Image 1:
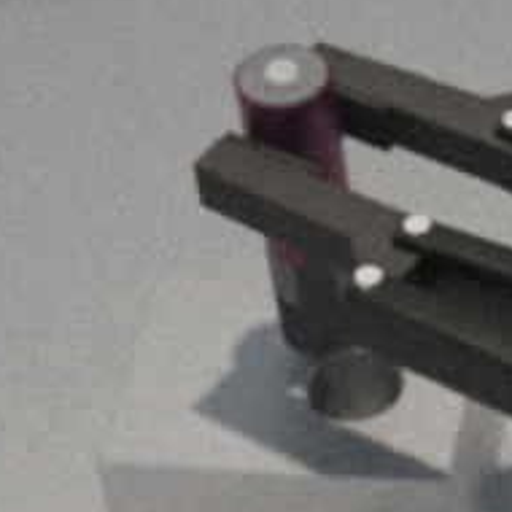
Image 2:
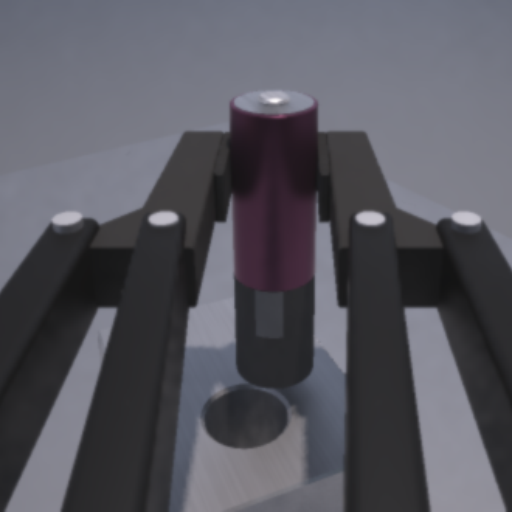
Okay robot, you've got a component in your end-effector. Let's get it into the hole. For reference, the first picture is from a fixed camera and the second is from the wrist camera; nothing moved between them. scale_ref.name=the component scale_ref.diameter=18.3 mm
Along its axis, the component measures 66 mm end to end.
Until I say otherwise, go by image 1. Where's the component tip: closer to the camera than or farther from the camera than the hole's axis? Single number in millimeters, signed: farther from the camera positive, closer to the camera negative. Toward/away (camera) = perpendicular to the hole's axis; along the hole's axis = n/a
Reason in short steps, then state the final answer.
Image 1: tip at (327, 326), hole at (354, 384)
Image 2: tip at (274, 364), hole at (246, 414)
Let g be the gap along the axis, d the offset away from image 1's camera, and s the offset to the right in image 1
s ≈ -3.2 mm
In image 1 it looks 12.2 mm out along the axis: 0.7 g + 0.71 d = 12.2
In image 2 it looks 7.1 mm across the axis (right is positive): 0.8 d + 0.61 s = 7.1
Solving: g = 6.0 mm, d = 11.3 mm
So: +11.3
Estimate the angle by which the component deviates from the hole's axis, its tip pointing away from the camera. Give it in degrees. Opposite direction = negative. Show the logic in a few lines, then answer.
Tip at (327, 326)
50 mm back along its center line: (293, 136)
If it were straight, that would be at (295, 138)
The difference has a component of 2.3 px farther from the camera
At about 3.51 px/mm, that's 2.3 / 3.51 = 0.7 mm
Its top leans asin(0.7 / 50) = 1° that way, so its tip points closer to the camera
So: -1
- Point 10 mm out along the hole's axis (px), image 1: (348, 348)
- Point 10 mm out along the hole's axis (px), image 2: (245, 378)
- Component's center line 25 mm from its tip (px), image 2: (274, 271)
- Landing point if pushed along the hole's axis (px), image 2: (275, 384)
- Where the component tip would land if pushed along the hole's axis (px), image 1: (331, 346)
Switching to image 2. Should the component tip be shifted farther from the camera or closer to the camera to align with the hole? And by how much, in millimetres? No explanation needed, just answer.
9.7 mm closer
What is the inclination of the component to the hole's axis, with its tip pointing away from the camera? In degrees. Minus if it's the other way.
-1
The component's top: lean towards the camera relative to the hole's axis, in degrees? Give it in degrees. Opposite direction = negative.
-1
